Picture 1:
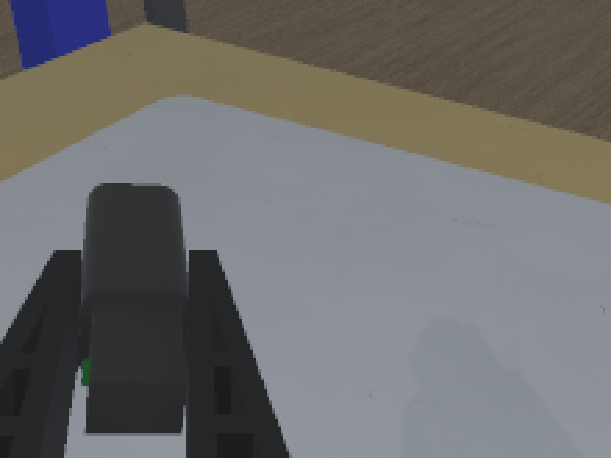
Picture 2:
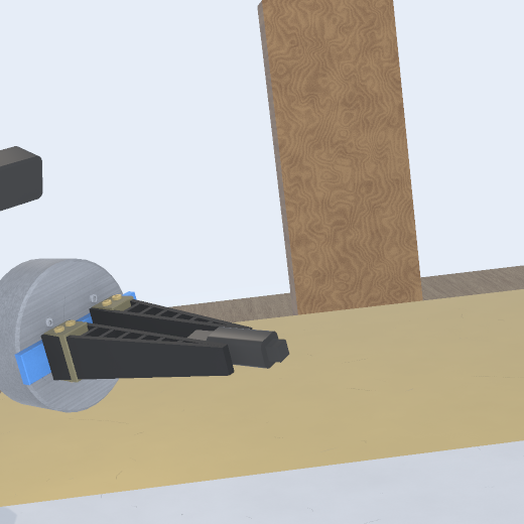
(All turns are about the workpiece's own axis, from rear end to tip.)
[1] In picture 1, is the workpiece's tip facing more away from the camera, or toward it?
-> Away
